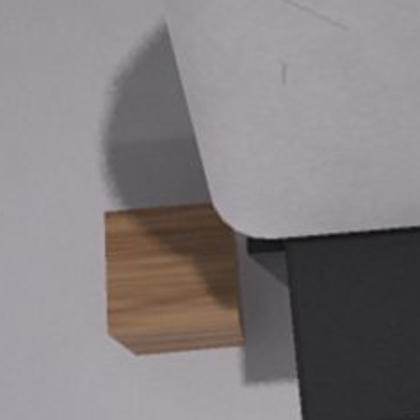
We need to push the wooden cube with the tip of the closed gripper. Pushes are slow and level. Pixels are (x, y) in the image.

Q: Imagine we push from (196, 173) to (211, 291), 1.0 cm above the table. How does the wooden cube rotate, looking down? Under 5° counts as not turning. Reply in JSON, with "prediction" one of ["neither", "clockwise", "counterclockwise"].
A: {"prediction": "clockwise"}
